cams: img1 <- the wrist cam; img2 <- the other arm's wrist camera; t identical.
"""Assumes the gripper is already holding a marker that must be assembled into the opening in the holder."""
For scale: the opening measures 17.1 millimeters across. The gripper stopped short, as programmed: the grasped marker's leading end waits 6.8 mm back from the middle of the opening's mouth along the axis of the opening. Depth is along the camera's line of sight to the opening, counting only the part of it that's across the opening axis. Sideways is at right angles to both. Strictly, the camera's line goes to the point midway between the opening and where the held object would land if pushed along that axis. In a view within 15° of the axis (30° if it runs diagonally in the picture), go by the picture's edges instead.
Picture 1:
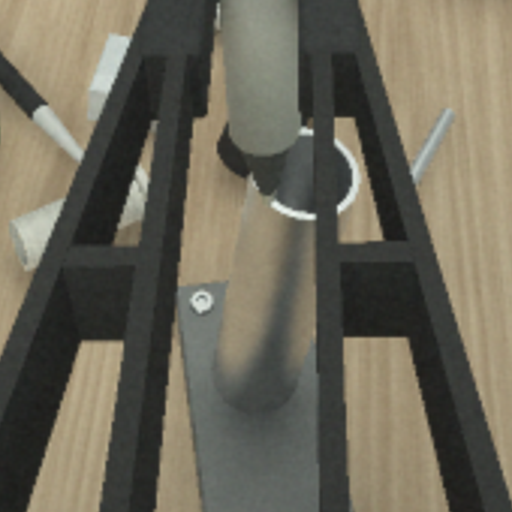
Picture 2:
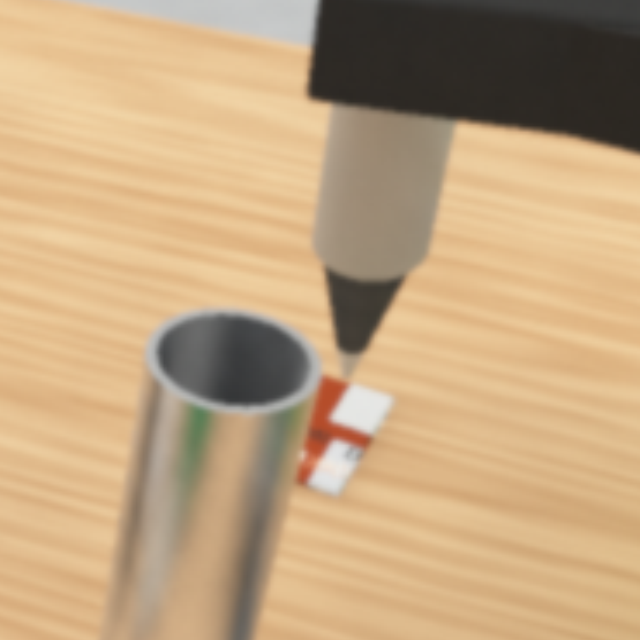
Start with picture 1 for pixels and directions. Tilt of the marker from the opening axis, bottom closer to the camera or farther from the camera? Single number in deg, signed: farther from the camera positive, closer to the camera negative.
-1

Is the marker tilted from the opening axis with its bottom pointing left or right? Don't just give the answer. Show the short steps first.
Bottom at [268, 205]
30 mm back along its center line: [262, 76]
If it were straight, that would be at [295, 85]
The difference has a component of 34.9 px left
At about 6.83 px/mm, that's 34.9 / 6.83 = 5.1 mm
Its upper end leans asin(5.1 / 30) = 10° that way, so its bottom points right
Answer: Right

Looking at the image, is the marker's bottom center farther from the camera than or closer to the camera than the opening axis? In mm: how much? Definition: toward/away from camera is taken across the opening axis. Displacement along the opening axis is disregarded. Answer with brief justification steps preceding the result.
Picture 1: bottom at [268, 205], opening at [305, 172]
Picture 2: bottom at [346, 374], opening at [233, 358]
Let g be the gap along the axis, d the offset away from picture 1's camera, and s the offset to the right in picture 1
s ≈ -4.8 mm
In picture 1 it looks -6.8 mm out along the axis: 0.61 g + 0.79 d + 0.02 s = -6.8
In picture 2 it looks 11.7 mm across the axis (right is positive): -0.96 d + 0.28 s = 11.7
Solving: g = 6.6 mm, d = -13.6 mm
Answer: Closer, 13.6 mm

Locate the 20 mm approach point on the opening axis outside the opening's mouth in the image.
[324, 98]

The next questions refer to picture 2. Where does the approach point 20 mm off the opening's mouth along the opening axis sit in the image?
[263, 209]

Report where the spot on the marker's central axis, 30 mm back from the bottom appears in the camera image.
[385, 153]

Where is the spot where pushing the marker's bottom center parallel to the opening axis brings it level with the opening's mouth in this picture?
[333, 423]

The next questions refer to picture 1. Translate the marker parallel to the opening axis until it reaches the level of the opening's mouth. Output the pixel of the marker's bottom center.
[263, 229]
